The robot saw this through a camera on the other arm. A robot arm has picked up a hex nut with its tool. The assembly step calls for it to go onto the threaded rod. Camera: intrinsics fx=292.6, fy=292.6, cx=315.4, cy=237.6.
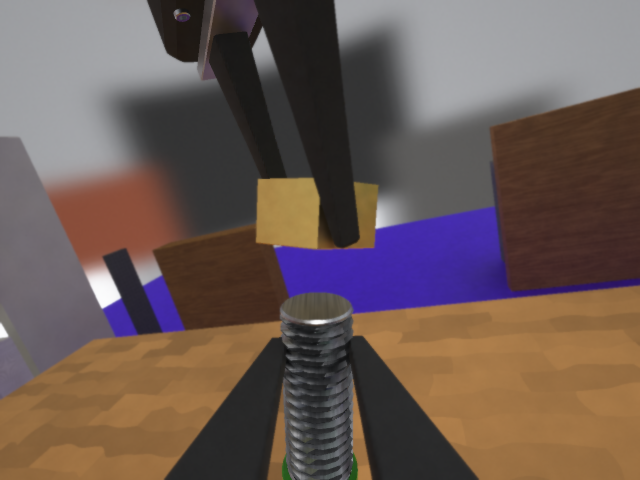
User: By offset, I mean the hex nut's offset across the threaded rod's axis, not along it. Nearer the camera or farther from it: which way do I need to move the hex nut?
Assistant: Nearer the camera.

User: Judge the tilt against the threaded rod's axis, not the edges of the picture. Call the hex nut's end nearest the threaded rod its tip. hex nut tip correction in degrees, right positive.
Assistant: 4

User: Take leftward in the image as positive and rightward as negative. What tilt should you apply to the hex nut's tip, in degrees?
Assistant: -4°

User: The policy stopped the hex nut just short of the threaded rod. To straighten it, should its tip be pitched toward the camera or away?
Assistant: Its tip should be pitched away from the camera.
